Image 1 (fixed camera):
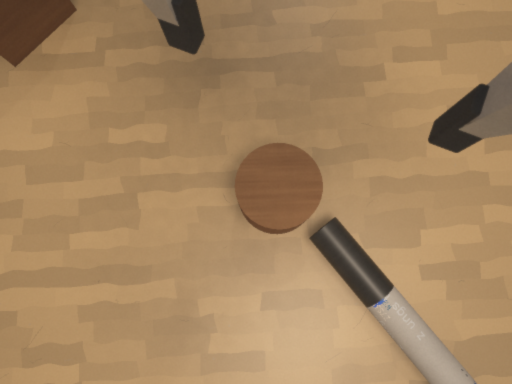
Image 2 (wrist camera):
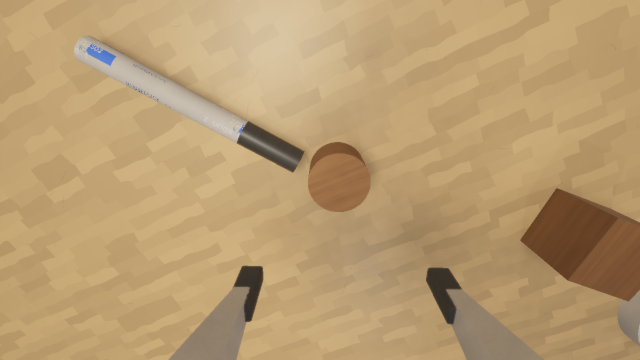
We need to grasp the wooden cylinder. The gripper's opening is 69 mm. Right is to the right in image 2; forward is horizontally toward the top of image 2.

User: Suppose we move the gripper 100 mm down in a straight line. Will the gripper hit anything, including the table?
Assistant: Yes.
